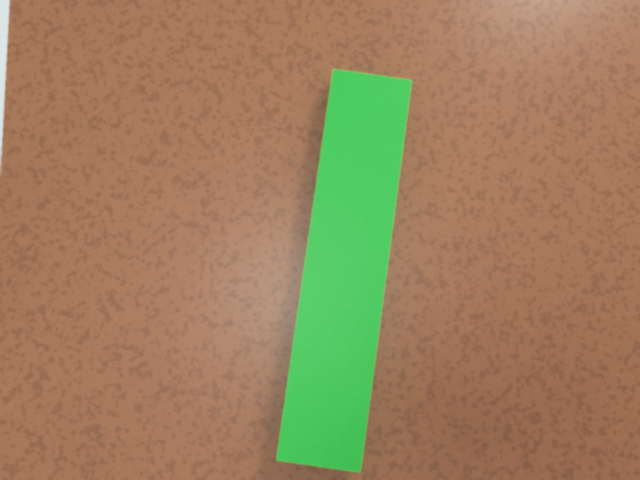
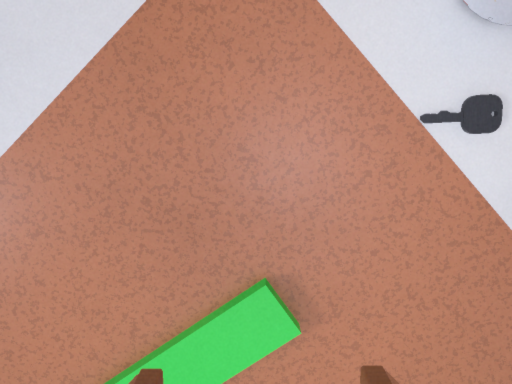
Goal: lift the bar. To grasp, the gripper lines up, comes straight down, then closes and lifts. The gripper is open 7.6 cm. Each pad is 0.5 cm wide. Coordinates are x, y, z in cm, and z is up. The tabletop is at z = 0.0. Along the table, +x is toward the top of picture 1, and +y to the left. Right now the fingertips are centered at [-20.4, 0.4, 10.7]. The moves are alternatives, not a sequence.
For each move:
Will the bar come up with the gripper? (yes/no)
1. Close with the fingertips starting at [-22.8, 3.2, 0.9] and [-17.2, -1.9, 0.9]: no
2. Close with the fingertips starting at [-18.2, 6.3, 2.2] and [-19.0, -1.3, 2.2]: no
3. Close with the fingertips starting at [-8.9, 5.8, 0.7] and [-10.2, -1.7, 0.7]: yes
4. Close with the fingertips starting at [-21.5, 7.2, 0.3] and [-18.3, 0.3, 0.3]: no
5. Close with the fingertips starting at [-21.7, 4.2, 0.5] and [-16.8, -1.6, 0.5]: no
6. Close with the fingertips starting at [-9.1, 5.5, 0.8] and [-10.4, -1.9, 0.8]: yes
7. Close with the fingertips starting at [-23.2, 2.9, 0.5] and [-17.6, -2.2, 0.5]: no
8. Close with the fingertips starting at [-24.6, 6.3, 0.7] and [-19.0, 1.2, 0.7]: no
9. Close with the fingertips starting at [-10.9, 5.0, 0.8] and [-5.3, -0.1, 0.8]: no
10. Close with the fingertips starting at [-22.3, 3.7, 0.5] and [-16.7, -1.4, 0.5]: no
